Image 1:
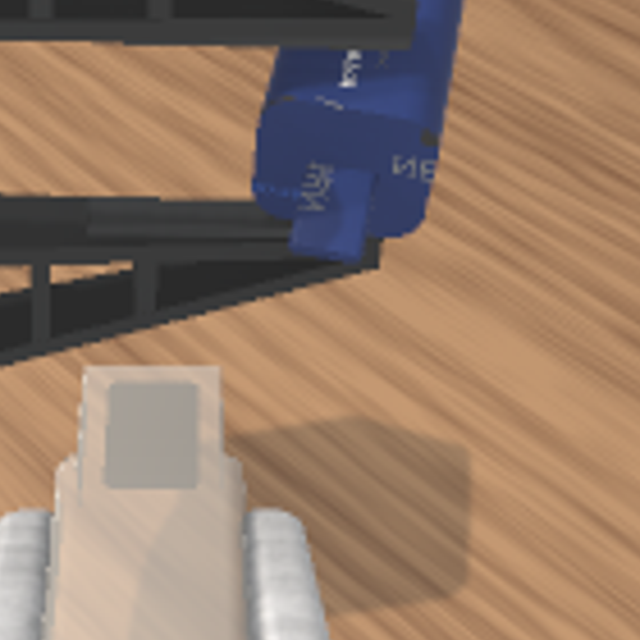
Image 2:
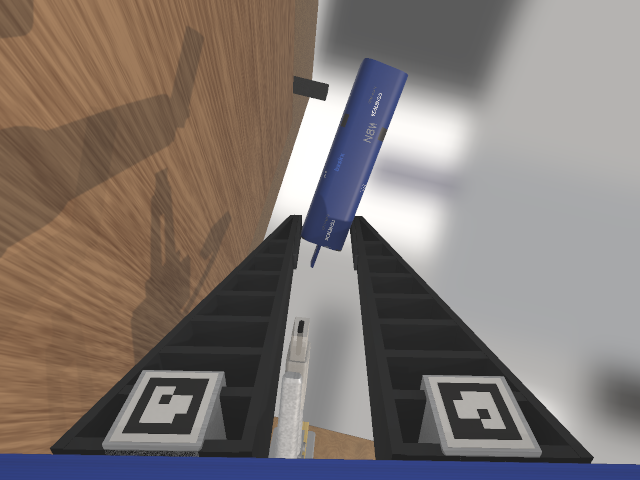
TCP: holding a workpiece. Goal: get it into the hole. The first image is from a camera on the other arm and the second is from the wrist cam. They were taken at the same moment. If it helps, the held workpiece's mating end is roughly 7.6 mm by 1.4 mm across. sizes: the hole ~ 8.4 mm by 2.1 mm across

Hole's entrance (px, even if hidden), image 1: (153,391)
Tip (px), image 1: (324,254)
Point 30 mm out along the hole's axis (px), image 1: (157,211)
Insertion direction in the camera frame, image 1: [0.00, 0.64, -0.77]
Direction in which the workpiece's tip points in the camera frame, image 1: [-0.22, 0.79, -0.58]
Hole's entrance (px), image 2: (300,326)
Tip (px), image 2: (311,265)
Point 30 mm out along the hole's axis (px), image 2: (306,264)
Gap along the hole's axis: 20.2 mm
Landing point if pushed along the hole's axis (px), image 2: (308,303)
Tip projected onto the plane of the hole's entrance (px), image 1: (340,381)

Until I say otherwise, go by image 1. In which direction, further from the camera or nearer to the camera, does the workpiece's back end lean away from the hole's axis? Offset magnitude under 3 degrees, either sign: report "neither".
Nearer

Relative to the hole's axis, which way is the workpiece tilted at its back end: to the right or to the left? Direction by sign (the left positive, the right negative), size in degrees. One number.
-13

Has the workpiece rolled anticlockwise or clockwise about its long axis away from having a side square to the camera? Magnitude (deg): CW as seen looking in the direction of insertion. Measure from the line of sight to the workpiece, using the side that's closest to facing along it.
2 degrees clockwise

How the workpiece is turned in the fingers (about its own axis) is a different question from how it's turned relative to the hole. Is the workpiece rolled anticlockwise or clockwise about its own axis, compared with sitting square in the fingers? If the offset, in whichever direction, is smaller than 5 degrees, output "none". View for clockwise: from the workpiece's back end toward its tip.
none
